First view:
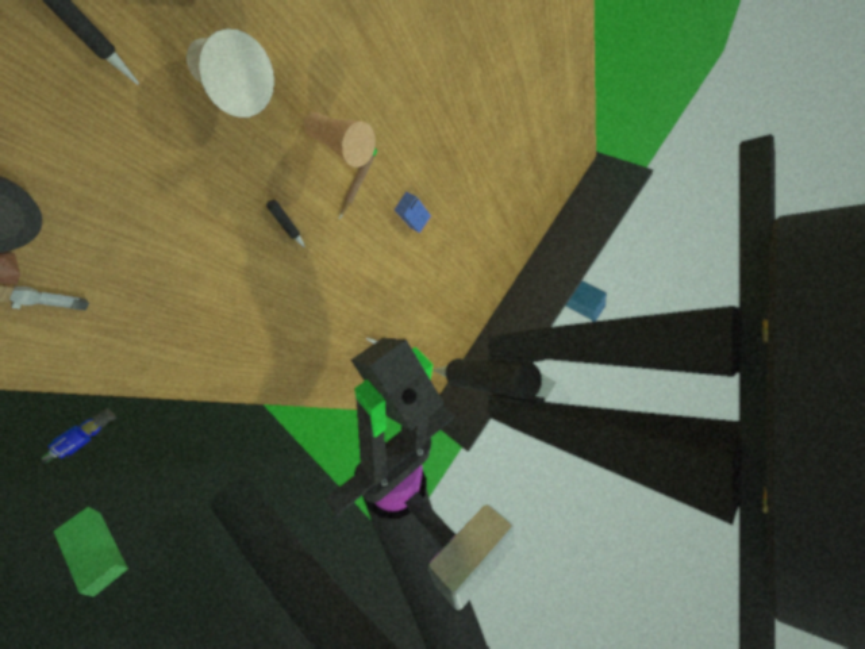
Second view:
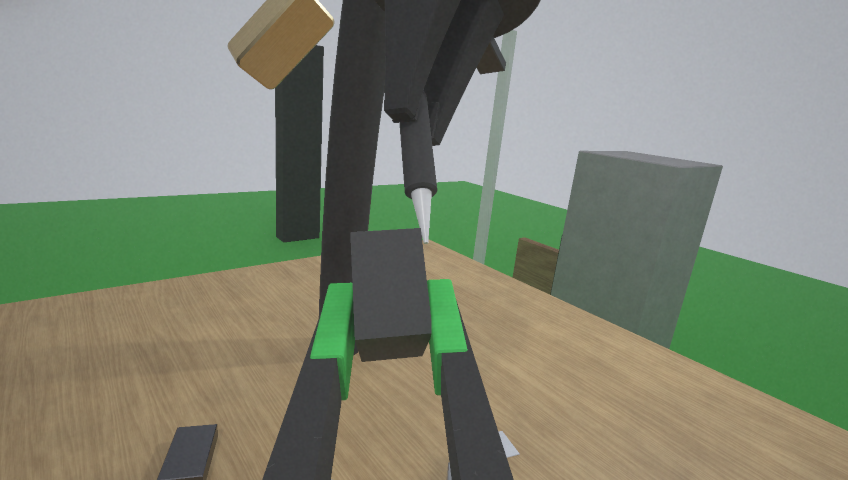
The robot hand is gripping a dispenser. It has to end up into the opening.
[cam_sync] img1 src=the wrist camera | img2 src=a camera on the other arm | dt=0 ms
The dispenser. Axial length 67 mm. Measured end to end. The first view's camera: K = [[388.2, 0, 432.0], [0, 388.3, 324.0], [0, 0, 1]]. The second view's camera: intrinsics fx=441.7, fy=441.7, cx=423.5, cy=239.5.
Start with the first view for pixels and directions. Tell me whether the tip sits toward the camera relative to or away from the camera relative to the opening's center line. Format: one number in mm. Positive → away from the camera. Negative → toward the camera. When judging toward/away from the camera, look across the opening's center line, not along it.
7.6
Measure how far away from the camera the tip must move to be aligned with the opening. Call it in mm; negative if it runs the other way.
-7.6
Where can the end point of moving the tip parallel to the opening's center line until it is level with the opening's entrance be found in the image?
[432, 369]
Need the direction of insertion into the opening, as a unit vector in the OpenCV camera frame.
[-0.46, 0.00, 0.89]
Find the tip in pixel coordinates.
[434, 369]
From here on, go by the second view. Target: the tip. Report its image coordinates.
[426, 243]
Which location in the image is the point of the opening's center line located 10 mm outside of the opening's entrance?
[375, 221]
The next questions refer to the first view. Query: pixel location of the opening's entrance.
[409, 396]
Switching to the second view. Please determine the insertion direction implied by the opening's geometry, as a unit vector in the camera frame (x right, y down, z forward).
[0.11, 0.91, -0.40]
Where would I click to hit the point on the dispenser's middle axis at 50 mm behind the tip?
[415, 128]
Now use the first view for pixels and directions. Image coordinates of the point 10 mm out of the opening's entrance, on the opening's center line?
[418, 400]
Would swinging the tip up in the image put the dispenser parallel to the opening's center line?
yes
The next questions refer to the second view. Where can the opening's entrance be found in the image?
[377, 248]
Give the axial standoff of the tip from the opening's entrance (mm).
2.4 mm
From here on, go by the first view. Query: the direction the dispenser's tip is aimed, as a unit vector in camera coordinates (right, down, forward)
[-0.46, 0.05, 0.89]
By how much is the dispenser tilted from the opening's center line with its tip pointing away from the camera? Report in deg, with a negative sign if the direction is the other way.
1
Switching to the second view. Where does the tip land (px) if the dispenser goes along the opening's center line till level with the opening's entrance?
[426, 249]
